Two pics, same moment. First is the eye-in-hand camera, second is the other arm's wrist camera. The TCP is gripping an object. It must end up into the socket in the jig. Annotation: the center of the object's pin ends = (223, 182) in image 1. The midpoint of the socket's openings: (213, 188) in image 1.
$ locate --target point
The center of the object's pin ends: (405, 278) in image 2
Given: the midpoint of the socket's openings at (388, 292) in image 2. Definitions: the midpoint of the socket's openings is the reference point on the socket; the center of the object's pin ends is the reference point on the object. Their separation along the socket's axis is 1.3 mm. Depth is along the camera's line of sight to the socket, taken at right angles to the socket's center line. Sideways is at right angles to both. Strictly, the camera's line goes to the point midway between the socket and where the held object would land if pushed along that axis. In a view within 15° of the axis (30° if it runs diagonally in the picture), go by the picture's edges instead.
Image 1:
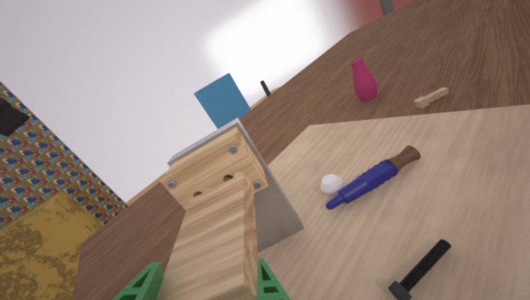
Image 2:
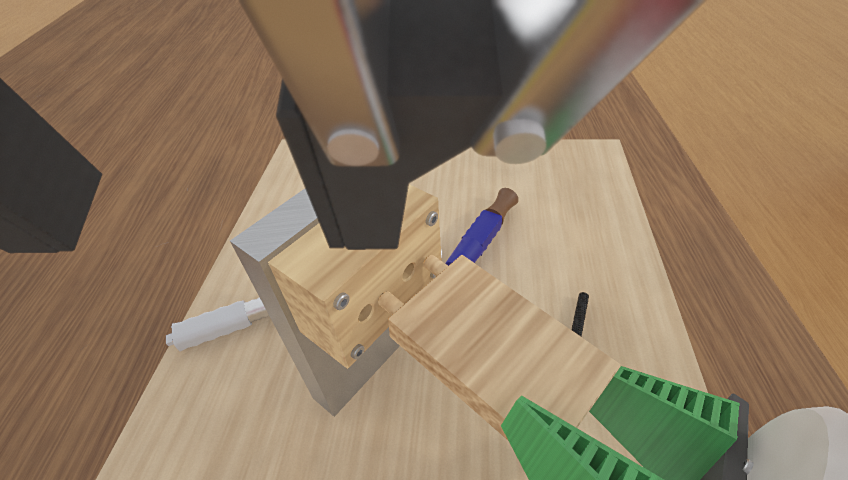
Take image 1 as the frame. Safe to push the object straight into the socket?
Not yet. Tilt the object's back end 7° to the near side, pivoting on its leading end. Shift the object 6 mm left and 6 mm to the far side. Then push it straight in.
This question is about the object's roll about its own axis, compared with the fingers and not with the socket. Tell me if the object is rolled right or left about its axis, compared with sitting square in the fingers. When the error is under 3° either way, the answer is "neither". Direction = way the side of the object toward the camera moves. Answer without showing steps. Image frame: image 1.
left
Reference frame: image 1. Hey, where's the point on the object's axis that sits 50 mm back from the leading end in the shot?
(213, 249)
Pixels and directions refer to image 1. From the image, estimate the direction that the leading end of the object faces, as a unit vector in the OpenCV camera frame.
[-0.09, -0.45, 0.89]
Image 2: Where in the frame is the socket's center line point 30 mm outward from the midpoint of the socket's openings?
(456, 334)
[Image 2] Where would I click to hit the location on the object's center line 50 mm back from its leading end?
(518, 365)
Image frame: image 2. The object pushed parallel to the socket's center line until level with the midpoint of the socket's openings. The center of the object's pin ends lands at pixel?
(403, 276)
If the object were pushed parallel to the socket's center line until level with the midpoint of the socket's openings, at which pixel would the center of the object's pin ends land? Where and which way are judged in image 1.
(223, 181)
